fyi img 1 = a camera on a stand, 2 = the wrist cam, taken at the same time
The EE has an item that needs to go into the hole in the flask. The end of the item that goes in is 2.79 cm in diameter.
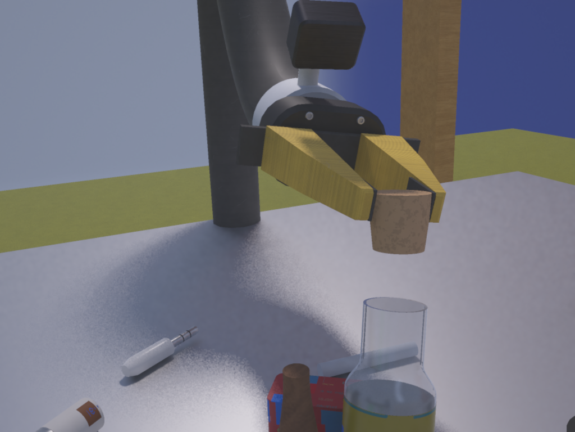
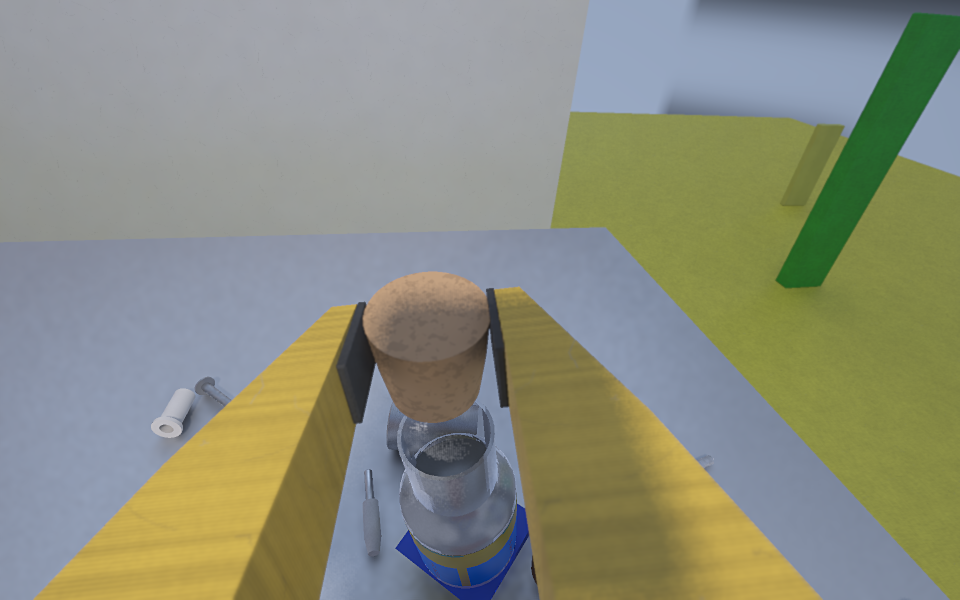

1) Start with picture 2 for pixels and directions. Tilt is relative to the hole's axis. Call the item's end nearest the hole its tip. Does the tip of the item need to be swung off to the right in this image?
Yes.
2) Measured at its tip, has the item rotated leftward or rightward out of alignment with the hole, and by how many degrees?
Leftward, 3.4°
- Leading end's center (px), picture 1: (398, 249)
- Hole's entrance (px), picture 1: (395, 304)
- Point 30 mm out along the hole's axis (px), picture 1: (398, 243)
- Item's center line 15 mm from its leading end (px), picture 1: (399, 218)
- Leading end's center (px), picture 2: (435, 383)
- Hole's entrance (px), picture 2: (445, 432)
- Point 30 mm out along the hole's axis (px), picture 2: (434, 376)
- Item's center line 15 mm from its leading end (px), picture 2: (431, 347)
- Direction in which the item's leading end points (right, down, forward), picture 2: [0.00, 0.73, 0.69]
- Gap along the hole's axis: 27.0 mm
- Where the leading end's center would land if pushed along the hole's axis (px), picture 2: (445, 432)
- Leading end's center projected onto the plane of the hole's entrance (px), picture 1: (395, 304)
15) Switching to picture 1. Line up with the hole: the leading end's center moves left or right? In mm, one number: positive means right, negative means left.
0.0
